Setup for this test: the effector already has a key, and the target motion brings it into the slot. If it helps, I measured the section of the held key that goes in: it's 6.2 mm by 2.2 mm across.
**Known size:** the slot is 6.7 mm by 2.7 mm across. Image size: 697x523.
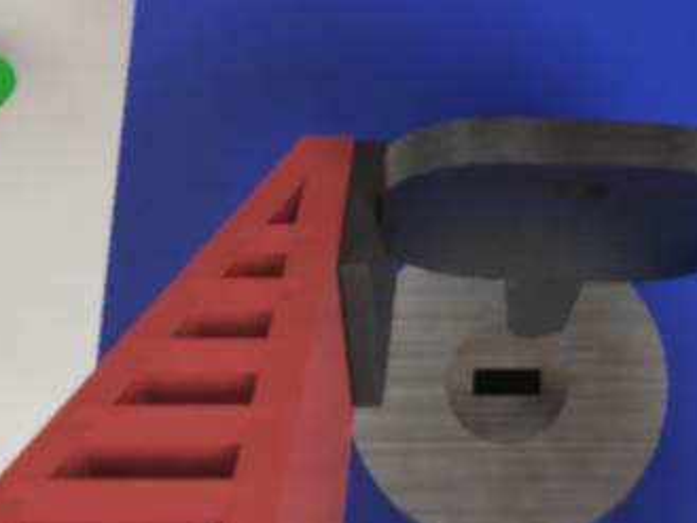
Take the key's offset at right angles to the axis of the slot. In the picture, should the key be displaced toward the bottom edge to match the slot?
Yes

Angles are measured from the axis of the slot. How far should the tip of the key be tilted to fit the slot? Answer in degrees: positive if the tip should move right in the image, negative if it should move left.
+6°

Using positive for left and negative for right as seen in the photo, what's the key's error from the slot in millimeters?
-2.2 mm

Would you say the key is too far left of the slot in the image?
No
